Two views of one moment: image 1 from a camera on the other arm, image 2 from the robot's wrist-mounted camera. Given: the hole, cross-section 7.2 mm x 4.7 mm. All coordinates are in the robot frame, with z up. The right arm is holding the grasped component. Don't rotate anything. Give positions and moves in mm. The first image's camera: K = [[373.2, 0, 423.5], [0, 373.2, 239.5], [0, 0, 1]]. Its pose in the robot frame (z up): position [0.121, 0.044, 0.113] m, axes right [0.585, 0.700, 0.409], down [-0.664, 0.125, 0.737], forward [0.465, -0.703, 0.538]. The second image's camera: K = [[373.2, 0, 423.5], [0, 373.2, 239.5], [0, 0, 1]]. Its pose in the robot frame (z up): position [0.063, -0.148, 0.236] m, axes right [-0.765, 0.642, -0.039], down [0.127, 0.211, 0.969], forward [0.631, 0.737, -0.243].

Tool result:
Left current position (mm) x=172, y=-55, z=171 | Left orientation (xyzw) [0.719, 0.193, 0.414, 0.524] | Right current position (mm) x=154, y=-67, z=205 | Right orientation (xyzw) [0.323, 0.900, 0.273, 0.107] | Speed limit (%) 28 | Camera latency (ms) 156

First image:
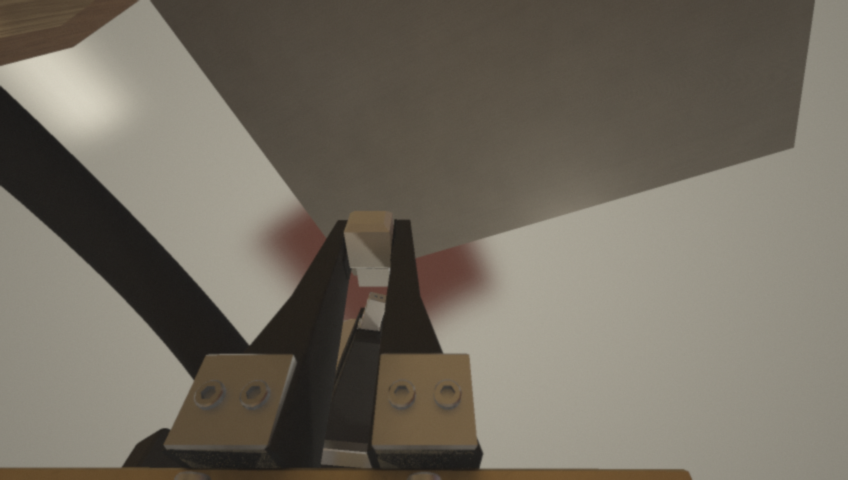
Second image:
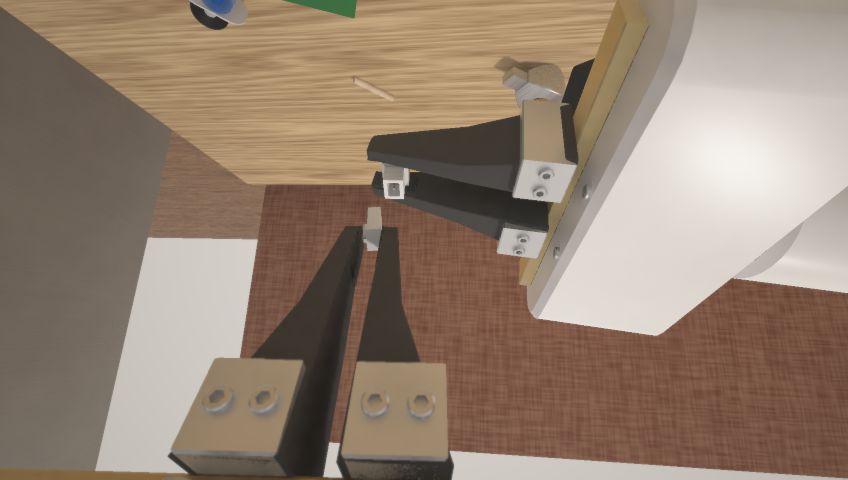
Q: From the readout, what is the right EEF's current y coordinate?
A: -67 mm
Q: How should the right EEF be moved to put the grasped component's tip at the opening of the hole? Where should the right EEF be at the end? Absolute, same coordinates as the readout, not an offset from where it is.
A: x=154, y=-59, z=192
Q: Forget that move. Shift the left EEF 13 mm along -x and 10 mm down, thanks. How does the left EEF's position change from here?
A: x=-13, y=0, z=-10
